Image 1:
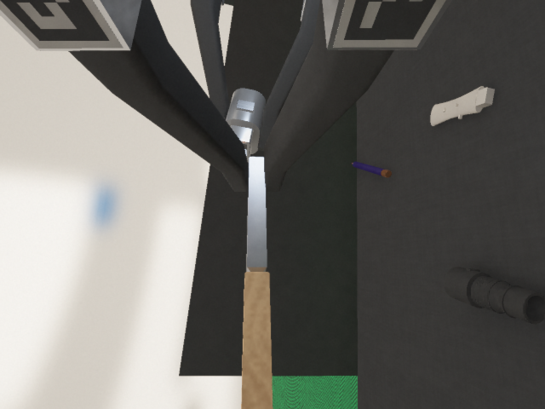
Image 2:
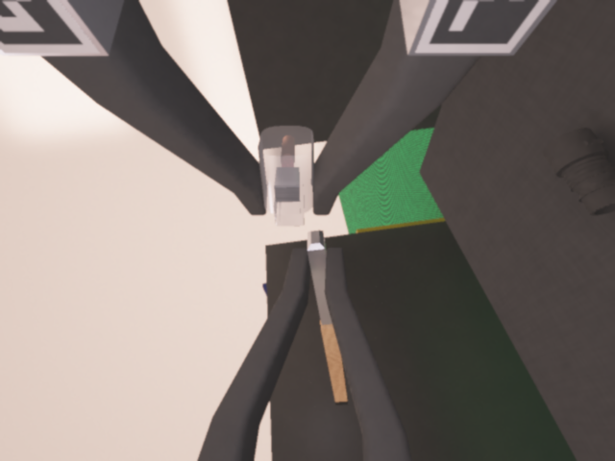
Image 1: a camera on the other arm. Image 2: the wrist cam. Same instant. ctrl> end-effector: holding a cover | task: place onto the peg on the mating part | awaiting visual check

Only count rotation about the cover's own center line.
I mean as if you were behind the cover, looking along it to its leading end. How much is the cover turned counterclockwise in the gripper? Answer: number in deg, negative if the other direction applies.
1.4
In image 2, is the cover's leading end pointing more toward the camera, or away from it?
away
